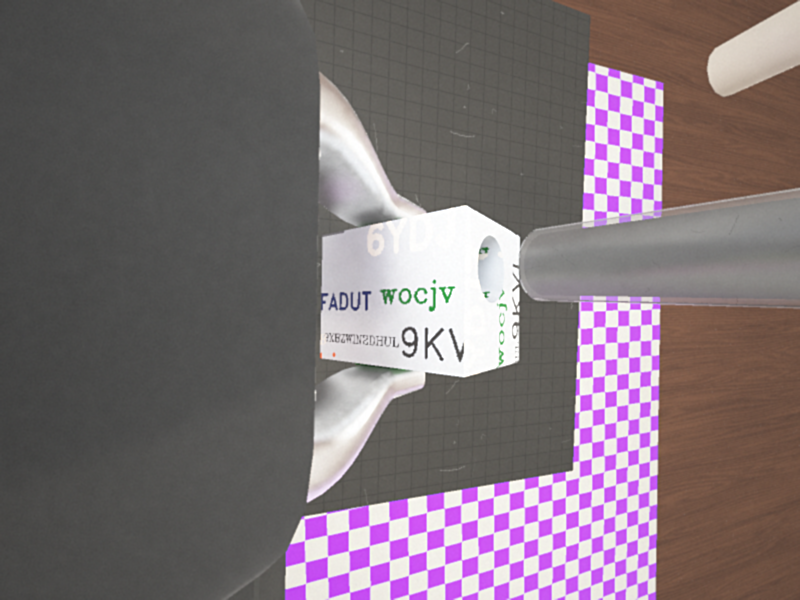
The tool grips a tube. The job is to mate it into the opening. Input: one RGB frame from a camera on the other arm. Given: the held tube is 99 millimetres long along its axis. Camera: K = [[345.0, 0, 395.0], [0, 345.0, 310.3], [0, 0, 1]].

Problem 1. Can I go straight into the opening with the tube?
Not yet. Swing the tube's tail end 17° farther from the camera, pivoting on its tip. Move the tube 4.8 mm farther from the camera. Then slide it straight in.

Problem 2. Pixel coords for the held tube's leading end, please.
(536, 265)

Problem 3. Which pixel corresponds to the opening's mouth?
(491, 269)

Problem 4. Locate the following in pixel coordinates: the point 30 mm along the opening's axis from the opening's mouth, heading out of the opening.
(643, 257)

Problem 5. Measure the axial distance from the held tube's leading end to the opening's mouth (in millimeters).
11.9 mm

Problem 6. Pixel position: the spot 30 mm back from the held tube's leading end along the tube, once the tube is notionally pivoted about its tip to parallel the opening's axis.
(734, 249)

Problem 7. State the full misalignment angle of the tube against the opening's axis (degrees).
17°
